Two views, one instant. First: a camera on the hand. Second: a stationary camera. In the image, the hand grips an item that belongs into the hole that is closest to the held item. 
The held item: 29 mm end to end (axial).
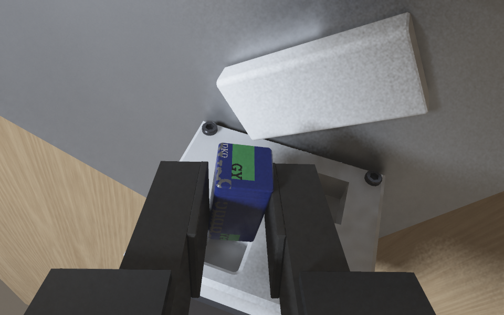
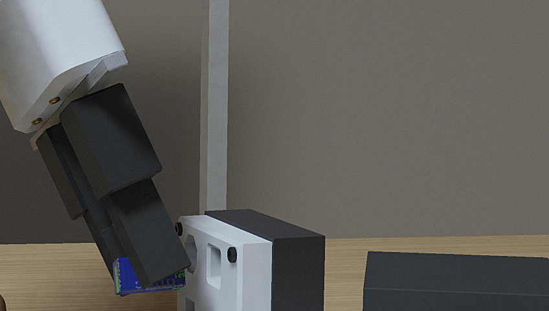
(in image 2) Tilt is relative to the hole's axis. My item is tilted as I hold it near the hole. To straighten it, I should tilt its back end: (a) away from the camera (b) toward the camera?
b
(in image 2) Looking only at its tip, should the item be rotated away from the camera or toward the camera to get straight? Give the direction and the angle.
Away from the camera, 5°
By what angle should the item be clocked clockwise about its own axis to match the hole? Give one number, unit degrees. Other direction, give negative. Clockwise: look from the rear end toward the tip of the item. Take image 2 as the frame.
+19
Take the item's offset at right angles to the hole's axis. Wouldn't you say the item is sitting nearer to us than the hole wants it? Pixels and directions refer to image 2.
No
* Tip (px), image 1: x=231, y=219
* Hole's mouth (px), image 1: x=223, y=243
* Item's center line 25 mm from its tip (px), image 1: x=243, y=174
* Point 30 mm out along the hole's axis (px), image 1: x=225, y=197
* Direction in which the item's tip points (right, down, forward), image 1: [-0.17, 0.62, 0.77]
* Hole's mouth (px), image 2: x=213, y=265
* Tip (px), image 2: x=180, y=271
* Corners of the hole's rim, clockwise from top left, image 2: x=207, y=245, x=219, y=251, x=219, y=286, x=207, y=279
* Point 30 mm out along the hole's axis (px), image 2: x=149, y=270
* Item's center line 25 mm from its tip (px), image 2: x=125, y=276
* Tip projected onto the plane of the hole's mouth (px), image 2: x=212, y=269
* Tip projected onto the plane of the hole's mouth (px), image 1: x=229, y=240
